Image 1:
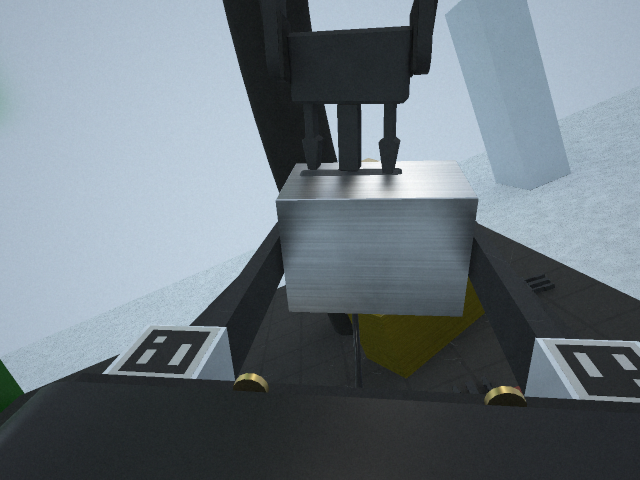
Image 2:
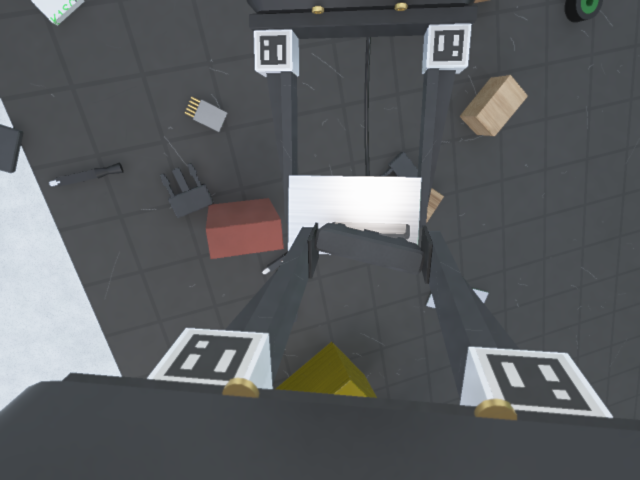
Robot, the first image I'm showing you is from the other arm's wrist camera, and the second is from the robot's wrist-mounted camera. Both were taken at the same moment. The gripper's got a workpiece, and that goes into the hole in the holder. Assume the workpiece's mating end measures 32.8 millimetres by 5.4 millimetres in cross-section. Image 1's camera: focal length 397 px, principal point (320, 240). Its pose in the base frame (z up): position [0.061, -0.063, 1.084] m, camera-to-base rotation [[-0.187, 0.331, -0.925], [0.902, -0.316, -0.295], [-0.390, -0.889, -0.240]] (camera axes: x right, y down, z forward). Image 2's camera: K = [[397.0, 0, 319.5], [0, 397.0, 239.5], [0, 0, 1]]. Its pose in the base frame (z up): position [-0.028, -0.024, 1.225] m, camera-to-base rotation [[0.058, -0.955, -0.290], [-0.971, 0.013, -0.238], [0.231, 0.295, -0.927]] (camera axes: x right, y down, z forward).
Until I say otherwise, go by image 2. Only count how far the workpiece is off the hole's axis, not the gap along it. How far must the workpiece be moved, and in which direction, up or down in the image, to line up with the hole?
2.5 mm up
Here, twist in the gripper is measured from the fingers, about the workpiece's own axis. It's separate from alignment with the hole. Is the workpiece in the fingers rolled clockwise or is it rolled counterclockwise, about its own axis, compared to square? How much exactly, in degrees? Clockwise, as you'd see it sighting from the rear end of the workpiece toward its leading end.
Clockwise, 12 deg
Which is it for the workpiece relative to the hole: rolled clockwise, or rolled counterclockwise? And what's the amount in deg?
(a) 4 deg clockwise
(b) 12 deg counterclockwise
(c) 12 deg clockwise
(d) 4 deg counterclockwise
c
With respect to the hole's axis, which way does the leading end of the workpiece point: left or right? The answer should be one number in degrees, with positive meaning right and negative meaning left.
0
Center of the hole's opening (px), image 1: (350, 172)
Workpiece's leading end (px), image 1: (350, 169)
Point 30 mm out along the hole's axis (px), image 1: (348, 76)
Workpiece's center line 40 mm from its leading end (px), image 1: (347, 38)
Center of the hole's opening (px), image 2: (370, 230)
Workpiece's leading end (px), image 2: (370, 236)
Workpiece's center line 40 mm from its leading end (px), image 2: (368, 250)
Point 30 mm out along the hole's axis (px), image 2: (369, 239)
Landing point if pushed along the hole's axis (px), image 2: (370, 236)
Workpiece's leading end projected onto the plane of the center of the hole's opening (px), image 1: (350, 169)
